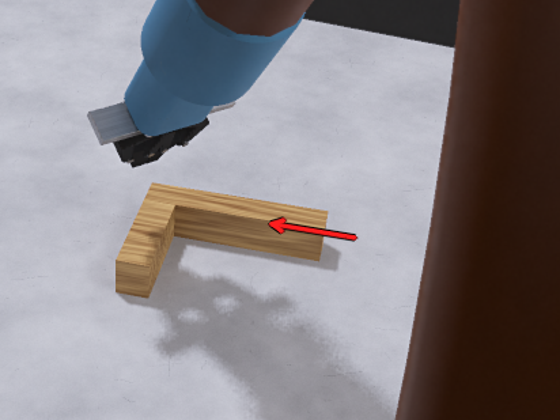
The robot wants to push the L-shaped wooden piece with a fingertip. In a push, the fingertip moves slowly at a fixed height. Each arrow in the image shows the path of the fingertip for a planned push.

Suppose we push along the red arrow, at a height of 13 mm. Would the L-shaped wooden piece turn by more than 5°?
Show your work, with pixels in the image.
The push goes from [354, 237] to [271, 223].
In the image, it goes mostly left.
The center of mass is at [203, 230].
The push's line passes above the center of mass.
Pushing left, above the center of mass, turns it counterclockwise.
Answer: Yes
